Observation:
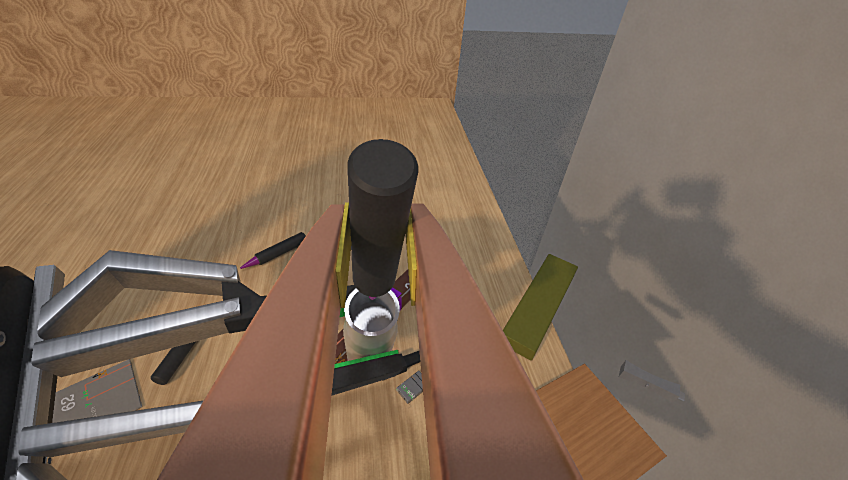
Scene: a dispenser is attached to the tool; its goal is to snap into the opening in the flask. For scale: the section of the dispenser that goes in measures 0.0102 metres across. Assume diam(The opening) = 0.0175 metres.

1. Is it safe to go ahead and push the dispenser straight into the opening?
Yes. It's lined up and straight, so guide it straight in.
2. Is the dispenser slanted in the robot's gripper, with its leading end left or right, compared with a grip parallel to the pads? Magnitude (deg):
4.0° left
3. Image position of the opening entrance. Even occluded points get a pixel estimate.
[372, 308]
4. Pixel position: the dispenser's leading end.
[372, 297]
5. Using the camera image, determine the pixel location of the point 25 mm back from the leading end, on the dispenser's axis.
[374, 270]
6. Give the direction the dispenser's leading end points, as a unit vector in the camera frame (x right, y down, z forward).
[-0.14, 0.46, 0.87]
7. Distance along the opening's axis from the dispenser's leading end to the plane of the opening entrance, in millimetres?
6 mm
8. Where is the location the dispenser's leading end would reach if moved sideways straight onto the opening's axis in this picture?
[372, 303]
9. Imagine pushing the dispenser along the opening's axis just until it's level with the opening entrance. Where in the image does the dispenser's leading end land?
[372, 302]
